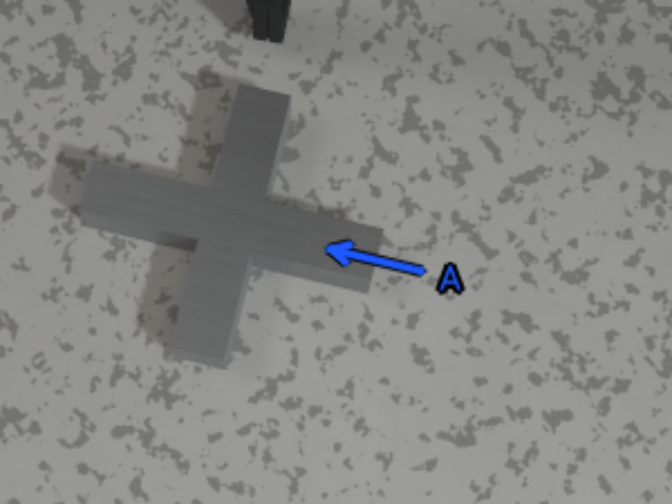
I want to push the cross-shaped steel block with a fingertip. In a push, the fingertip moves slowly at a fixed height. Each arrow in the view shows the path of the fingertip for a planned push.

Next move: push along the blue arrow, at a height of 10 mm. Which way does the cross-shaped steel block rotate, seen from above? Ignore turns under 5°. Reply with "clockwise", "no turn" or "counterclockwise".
no turn
